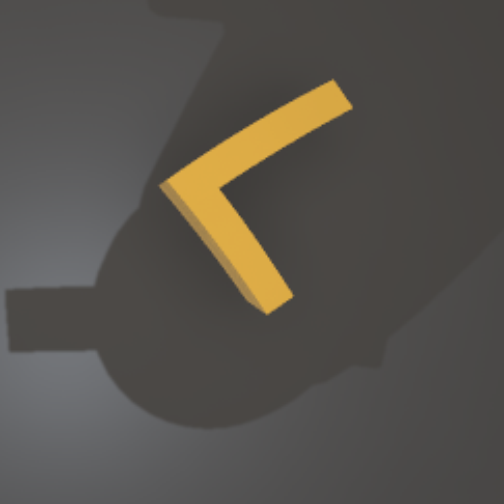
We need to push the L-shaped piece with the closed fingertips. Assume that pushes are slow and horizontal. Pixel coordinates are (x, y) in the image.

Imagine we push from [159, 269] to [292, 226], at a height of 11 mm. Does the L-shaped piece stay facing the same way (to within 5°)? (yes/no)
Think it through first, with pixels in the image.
In the image, it goes mostly right.
The center of mass is at [246, 183].
The push's line passes below the center of mass.
Pushing right, below the center of mass, turns it counterclockwise.
Answer: no
